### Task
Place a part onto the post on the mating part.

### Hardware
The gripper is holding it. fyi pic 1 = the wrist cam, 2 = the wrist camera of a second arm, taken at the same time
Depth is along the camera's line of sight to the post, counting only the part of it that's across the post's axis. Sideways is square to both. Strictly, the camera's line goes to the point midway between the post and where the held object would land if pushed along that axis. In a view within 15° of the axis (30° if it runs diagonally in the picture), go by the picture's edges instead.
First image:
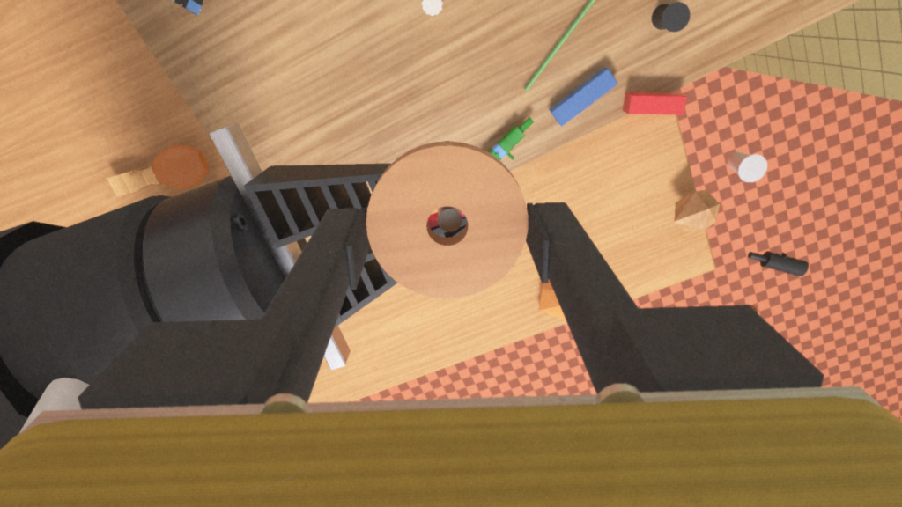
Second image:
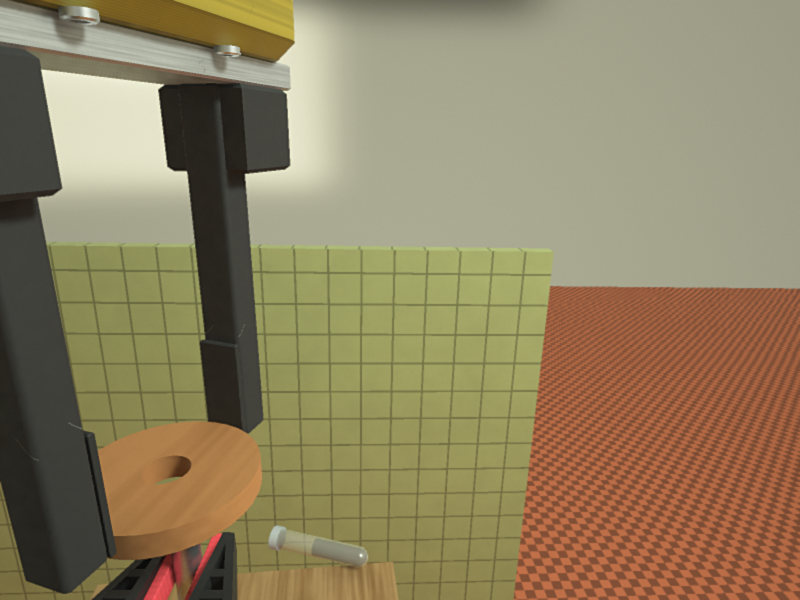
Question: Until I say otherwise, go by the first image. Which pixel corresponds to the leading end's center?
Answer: [447, 218]
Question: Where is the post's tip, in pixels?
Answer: [449, 220]
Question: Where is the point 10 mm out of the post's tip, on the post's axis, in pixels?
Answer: [450, 233]
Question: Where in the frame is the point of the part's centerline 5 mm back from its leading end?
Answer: [447, 224]
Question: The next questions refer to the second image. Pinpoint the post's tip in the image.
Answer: [180, 504]
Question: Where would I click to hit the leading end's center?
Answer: [169, 491]
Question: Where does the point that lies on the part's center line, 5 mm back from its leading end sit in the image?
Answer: [166, 473]
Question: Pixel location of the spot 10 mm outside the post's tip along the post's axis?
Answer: [175, 468]
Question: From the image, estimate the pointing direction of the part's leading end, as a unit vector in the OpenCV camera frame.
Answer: [-0.01, 0.95, 0.31]
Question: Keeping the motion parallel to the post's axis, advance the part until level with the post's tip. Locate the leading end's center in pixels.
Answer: [171, 505]
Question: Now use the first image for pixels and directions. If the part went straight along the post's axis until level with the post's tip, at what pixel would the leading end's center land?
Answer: [447, 214]
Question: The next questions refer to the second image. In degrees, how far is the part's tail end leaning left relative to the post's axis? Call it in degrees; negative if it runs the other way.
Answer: 0
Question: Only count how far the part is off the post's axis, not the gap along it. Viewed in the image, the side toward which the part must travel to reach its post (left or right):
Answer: Right
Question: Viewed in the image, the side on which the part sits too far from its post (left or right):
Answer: Left
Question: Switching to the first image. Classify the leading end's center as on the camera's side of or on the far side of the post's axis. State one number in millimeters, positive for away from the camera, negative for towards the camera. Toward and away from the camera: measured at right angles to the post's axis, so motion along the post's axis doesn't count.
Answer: -1.8
